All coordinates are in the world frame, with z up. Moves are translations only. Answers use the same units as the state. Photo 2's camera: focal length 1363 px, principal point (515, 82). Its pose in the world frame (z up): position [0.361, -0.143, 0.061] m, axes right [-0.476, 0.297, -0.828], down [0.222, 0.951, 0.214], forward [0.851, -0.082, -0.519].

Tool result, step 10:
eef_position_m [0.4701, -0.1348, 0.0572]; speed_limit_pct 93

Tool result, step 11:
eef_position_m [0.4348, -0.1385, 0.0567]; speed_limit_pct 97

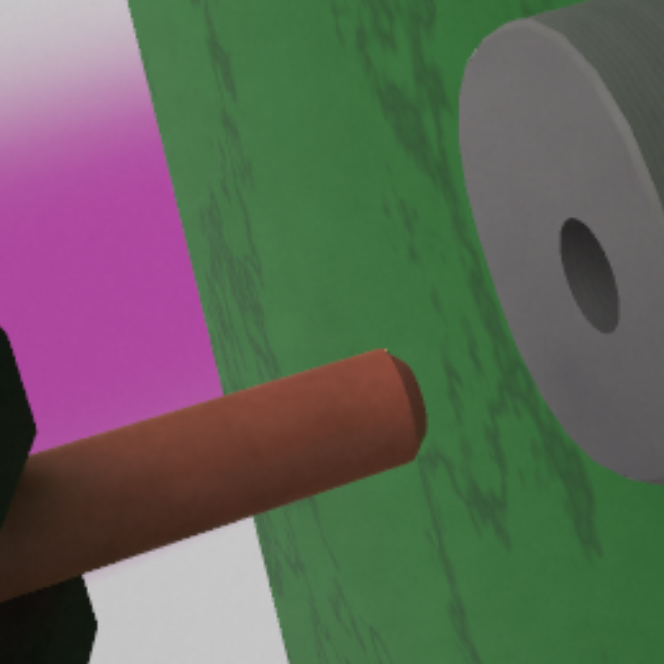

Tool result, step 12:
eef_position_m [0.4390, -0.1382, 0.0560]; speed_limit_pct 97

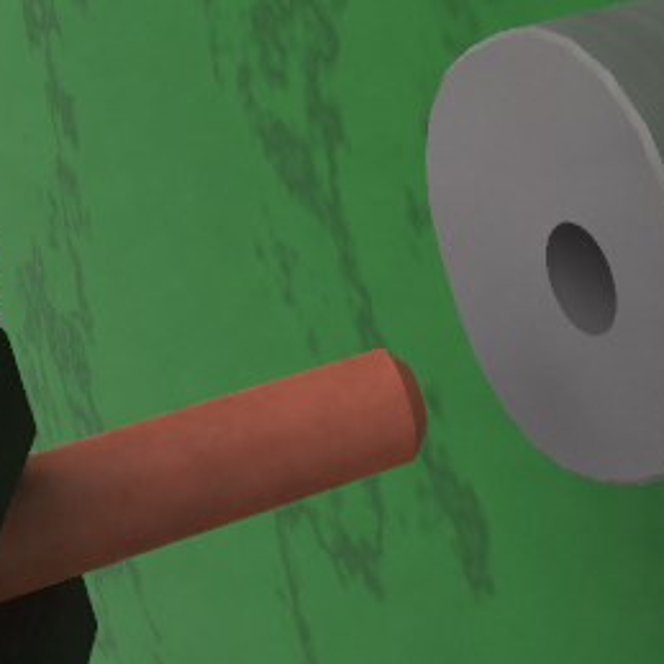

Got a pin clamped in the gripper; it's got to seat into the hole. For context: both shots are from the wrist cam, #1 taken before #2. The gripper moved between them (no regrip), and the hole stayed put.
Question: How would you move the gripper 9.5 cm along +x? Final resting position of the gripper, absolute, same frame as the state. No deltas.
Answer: [0.5340, -0.1382, 0.0560]
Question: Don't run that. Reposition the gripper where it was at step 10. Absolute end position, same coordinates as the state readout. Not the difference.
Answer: [0.4701, -0.1348, 0.0572]
